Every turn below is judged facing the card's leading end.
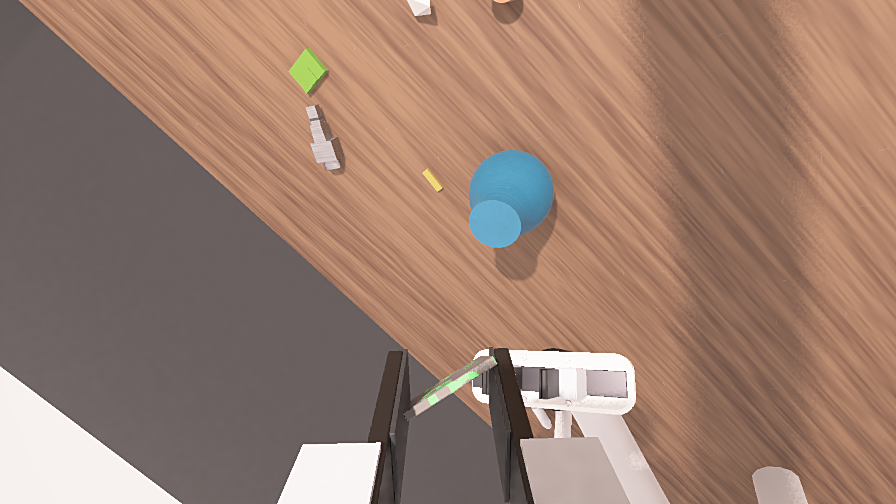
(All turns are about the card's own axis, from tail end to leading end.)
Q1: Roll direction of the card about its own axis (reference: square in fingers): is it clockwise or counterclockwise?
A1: Clockwise
